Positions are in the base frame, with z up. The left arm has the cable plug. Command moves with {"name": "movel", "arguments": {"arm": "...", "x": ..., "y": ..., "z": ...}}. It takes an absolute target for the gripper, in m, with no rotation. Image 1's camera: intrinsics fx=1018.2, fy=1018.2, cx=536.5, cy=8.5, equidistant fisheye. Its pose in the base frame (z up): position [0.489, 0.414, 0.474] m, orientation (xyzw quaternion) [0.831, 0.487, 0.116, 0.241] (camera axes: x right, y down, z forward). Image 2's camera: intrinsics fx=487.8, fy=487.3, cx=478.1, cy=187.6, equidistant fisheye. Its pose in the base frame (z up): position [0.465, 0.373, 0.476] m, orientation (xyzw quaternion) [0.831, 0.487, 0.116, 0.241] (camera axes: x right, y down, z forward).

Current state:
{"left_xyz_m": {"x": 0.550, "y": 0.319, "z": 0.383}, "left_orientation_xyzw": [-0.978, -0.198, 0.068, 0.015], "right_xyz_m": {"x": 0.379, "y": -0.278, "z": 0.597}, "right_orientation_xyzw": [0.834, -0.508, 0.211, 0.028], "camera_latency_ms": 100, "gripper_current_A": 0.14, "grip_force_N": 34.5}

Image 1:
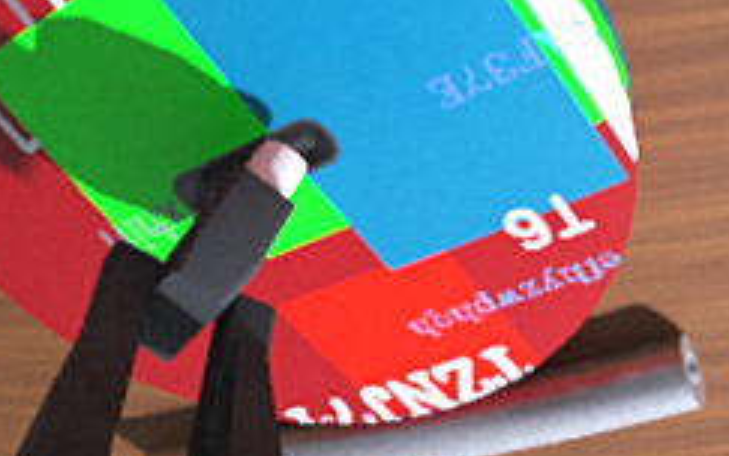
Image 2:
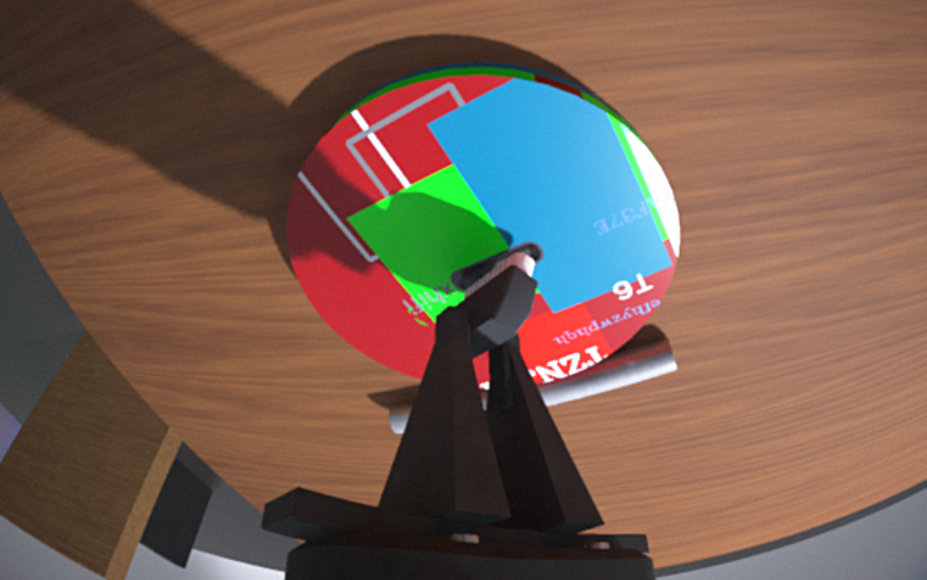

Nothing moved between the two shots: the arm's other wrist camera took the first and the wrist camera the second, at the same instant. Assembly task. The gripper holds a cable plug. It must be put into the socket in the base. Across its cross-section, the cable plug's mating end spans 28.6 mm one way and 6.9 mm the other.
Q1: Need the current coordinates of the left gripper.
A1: {"x": 0.550, "y": 0.319, "z": 0.383}

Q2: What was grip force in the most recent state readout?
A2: 34.5 N

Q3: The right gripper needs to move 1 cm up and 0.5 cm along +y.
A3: {"name": "movel", "arguments": {"arm": "right", "x": 0.379, "y": -0.273, "z": 0.607}}

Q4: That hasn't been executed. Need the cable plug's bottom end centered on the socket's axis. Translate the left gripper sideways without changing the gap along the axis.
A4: {"name": "movel", "arguments": {"arm": "left", "x": 0.548, "y": 0.319, "z": 0.383}}
